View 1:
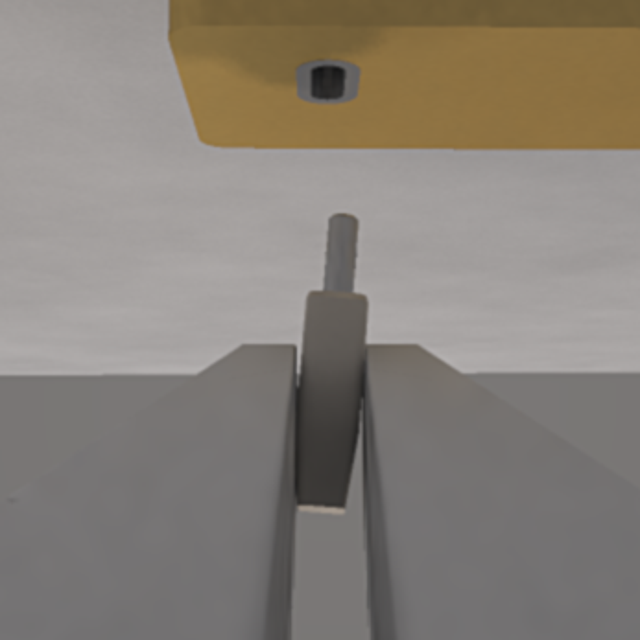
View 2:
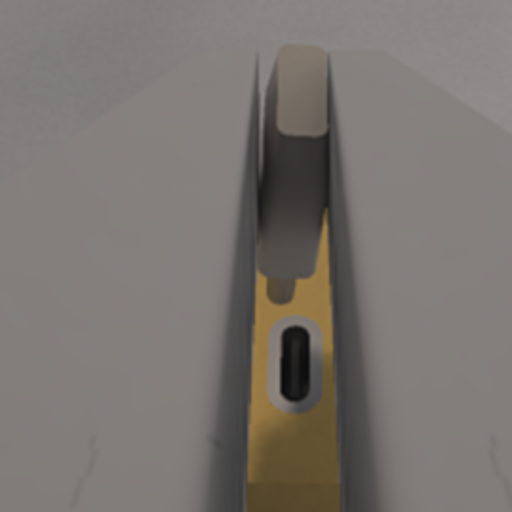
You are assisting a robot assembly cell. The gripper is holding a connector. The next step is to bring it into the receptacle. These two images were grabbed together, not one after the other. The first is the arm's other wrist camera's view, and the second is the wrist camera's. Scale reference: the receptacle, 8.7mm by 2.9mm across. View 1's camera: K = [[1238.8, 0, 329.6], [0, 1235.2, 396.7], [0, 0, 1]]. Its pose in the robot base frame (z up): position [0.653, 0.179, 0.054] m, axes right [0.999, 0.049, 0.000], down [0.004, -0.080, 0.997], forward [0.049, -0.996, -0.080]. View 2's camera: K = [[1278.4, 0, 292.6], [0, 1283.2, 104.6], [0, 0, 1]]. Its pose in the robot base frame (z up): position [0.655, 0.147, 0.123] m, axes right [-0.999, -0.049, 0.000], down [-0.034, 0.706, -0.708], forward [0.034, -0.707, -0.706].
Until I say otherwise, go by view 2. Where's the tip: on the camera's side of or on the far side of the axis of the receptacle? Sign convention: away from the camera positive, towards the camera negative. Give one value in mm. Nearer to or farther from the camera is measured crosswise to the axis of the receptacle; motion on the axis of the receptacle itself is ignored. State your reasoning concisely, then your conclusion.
View 2: tip at (280,267), receptacle at (295,363)
View 1: tip at (343,226), receptacle at (327,82)
Let g be the gap along the axis, d the offset away from view 2's camera, and s the offset to the right in view 2
s ≈ -1.3 mm
In view 2 it looks 8.5 mm out along the axis: 0.55 g + 0.83 d + 0.01 s = 8.5
In view 1 it looks 11.9 mm out along the axis: 0.95 g + 0.32 d = 11.9
Solving: g = 11.7 mm, d = 2.5 mm
=> 2.5
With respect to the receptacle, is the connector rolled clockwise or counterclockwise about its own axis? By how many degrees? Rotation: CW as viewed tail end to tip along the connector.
Counterclockwise, 1°
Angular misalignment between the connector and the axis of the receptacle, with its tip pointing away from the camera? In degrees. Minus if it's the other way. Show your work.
If it were straight, the connector would be seen about 38° from end-on
It's seen about 34° from end-on
Its tail end leans 38 - 34 = 4° towards the camera, so its tip points away from the camera
=> 4
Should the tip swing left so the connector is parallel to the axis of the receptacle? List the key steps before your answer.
Tip at (280,267)
20 mm back along its center line: (298,123)
If it were straight, that would be at (278,111)
The difference has a component of 19.3 px right
At about 12.61 px/mm, that's 19.3 / 12.61 = 1.5 mm
Its tail end leans asin(1.5 / 20) = 4° that way, so its tip points left
=> No
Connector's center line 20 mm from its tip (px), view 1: (325,460)
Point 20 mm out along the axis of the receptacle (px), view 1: (327,318)
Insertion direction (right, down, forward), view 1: [0.00, -1.00, 0.08]
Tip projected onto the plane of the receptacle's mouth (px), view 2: (281,342)
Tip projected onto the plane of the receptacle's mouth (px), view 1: (343,91)
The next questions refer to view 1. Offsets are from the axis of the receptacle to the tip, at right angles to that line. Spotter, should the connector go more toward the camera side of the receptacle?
Yes
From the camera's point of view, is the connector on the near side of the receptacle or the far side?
The far side.
